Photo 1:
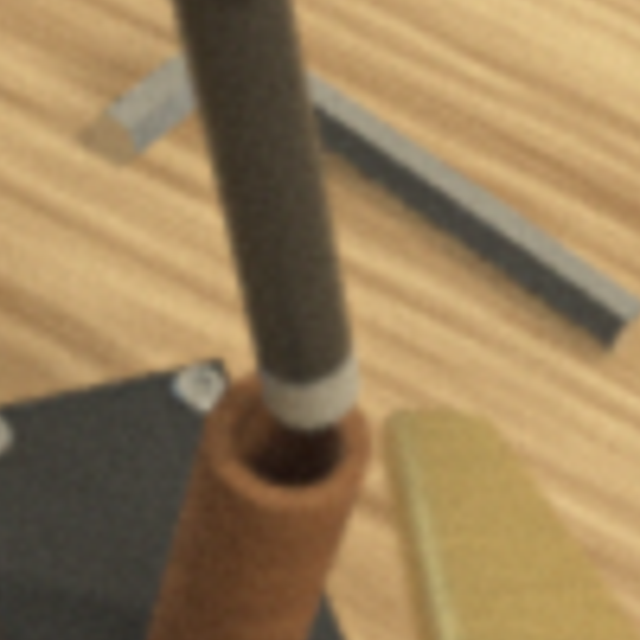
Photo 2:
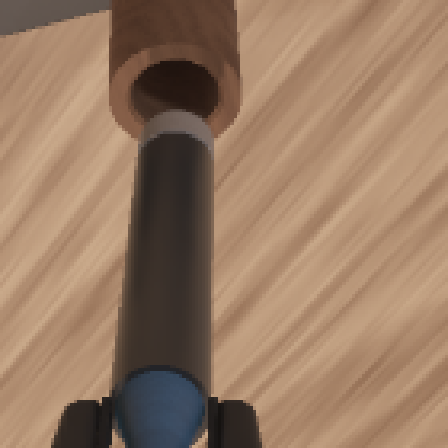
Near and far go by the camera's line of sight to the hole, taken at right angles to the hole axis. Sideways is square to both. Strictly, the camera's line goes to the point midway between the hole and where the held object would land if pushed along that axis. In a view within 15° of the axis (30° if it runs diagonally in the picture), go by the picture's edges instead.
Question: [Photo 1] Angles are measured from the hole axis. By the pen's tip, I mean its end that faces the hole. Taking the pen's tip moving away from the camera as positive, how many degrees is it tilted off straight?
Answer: 8°

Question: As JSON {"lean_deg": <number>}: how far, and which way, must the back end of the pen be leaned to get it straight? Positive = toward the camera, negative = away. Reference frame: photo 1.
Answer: {"lean_deg": -8}

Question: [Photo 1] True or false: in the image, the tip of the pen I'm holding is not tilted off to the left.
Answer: True

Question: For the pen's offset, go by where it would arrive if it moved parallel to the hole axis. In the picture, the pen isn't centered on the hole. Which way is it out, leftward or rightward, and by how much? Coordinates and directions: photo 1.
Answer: Rightward, 0.9 mm
